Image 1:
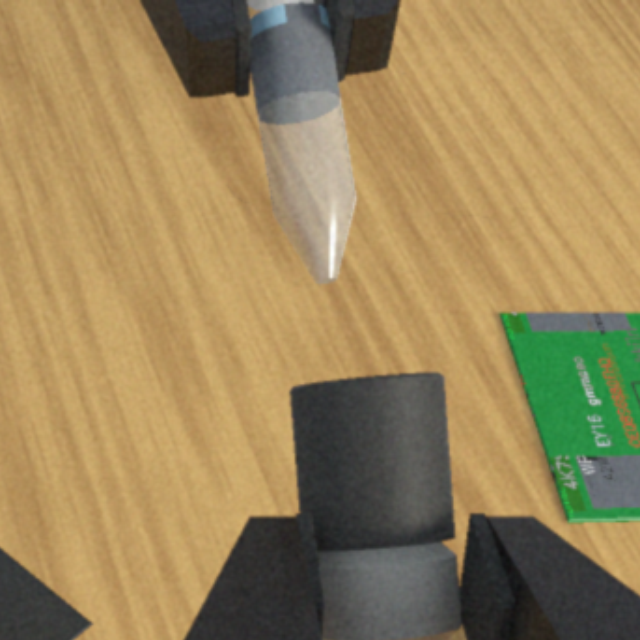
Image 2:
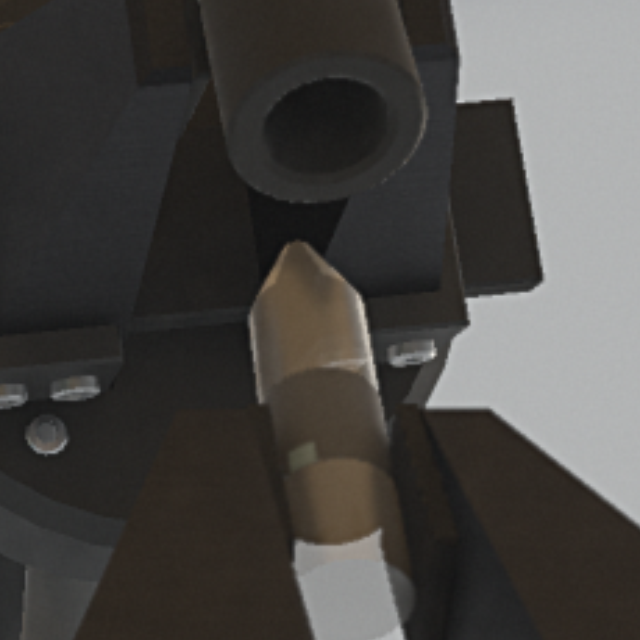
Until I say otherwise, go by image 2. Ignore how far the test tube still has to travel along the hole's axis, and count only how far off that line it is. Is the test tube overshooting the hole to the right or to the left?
left
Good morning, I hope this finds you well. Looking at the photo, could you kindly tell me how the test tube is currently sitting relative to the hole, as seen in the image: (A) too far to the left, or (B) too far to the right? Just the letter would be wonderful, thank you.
A
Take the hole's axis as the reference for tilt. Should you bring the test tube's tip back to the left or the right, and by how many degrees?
The left, 2°
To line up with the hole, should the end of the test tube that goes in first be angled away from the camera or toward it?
toward
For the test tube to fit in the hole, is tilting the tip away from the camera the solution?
No
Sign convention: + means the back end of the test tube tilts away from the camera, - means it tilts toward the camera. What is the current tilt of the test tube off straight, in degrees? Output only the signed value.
-7
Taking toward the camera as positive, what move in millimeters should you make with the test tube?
1.9 mm
